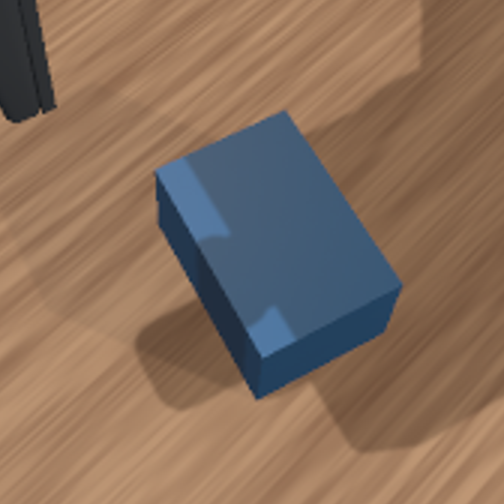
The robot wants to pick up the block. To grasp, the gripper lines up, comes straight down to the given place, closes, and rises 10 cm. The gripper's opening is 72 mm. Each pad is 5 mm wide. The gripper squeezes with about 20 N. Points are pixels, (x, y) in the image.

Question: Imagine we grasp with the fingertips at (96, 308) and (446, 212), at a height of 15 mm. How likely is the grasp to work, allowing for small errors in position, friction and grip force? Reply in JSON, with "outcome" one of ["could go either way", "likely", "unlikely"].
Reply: {"outcome": "likely"}
